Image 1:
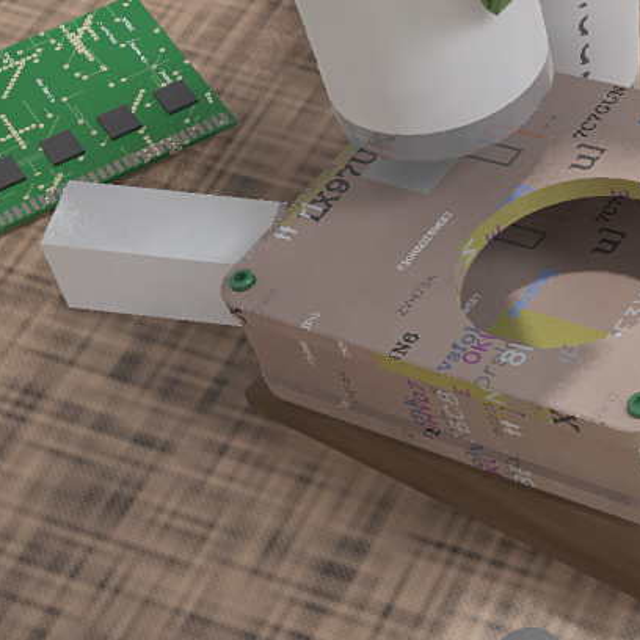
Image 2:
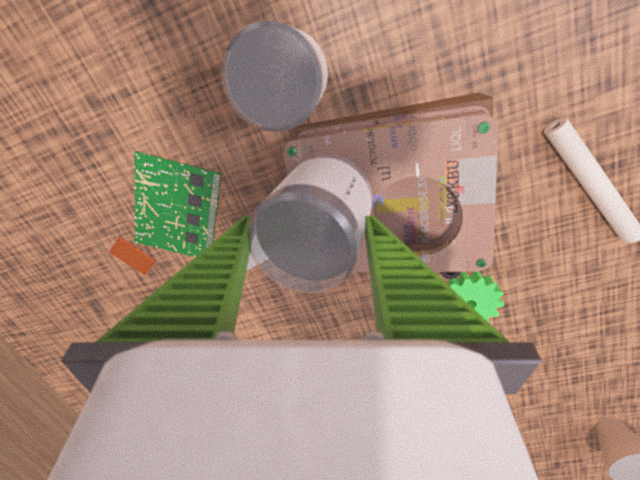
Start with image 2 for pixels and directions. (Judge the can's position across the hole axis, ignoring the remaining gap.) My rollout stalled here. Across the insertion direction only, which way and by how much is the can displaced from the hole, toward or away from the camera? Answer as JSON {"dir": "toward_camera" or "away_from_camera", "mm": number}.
{"dir": "toward_camera", "mm": 2.8}

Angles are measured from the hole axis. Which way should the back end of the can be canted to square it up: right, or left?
It should be canted left.

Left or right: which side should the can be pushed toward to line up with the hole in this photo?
right

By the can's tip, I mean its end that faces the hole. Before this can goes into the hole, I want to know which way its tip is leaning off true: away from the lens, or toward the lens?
Away from the lens
